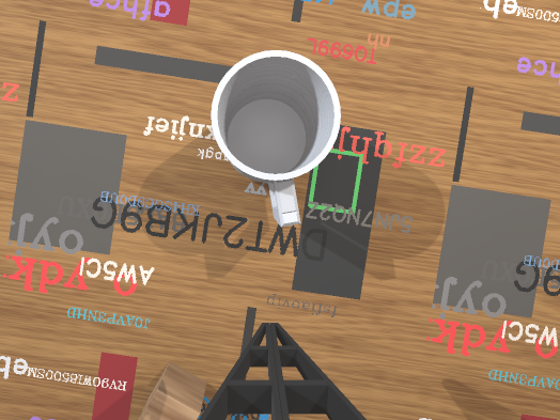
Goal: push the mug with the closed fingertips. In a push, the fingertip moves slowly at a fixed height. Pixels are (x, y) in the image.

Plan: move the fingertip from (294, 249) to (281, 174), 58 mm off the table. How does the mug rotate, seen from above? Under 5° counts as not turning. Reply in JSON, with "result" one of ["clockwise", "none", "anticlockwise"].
{"result": "none"}
